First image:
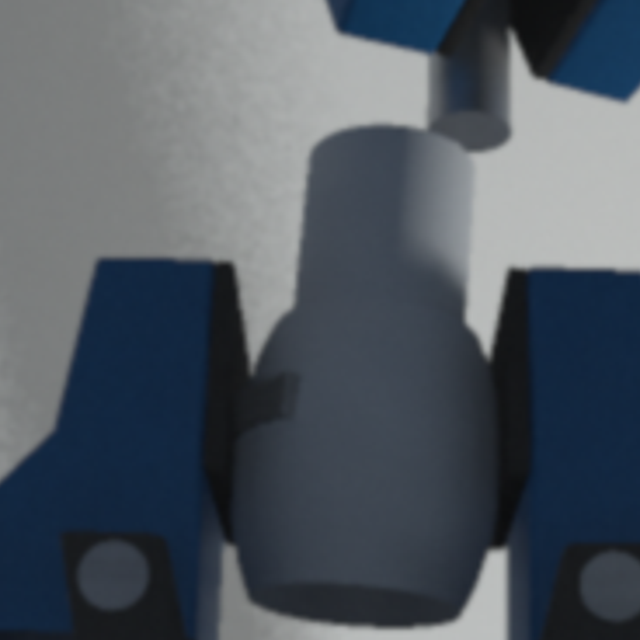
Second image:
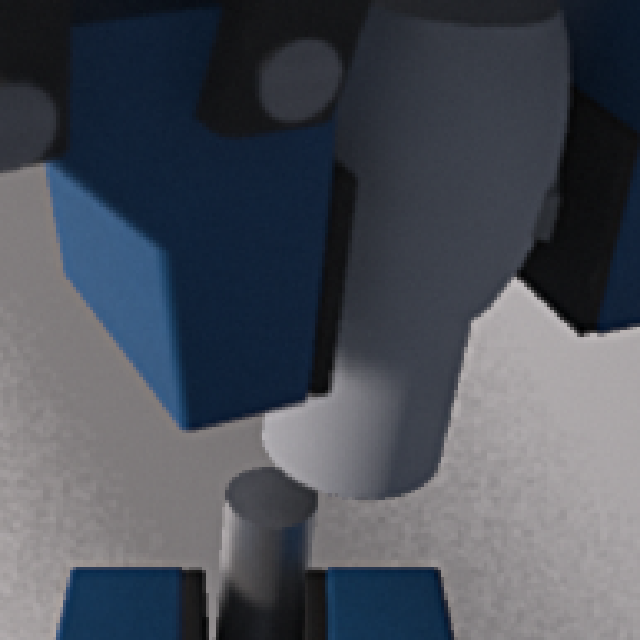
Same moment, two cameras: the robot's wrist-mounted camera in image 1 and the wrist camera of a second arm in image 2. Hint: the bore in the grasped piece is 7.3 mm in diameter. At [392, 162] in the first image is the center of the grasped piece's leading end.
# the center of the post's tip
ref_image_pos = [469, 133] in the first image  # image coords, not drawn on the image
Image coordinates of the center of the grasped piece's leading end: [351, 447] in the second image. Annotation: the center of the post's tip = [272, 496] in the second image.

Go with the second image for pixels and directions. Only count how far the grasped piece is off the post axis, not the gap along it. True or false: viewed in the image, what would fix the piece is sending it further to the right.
False
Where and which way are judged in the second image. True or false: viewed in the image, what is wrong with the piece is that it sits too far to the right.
True
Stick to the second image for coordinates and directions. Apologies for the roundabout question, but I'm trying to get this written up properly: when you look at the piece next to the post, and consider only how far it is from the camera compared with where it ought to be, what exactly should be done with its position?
Move it closer to the camera
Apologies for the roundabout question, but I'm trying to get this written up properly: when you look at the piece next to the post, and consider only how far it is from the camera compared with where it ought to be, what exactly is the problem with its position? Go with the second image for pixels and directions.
It's too far from the camera
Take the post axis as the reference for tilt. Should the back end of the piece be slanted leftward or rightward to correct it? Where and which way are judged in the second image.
It should be slanted leftward.
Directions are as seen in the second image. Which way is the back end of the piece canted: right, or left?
It's canted right.
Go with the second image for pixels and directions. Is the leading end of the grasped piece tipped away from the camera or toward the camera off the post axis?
Toward
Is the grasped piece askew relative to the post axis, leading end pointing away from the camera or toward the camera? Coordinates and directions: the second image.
Toward
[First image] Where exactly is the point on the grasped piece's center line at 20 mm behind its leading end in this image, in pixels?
[371, 404]
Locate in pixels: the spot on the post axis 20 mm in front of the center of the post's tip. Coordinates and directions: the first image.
[470, 368]
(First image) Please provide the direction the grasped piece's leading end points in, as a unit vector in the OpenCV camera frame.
[0.08, -0.96, 0.27]
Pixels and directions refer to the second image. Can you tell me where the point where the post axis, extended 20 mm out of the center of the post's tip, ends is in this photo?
[297, 258]
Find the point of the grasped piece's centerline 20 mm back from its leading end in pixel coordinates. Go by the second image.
[396, 199]
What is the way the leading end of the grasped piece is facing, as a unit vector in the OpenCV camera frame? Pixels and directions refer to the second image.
[-0.11, 0.70, 0.71]
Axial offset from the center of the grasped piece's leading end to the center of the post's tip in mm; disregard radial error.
2.9 mm
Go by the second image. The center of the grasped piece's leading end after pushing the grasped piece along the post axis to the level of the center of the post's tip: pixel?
[346, 478]
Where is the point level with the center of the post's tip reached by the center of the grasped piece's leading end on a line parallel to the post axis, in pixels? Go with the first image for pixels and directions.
[392, 129]
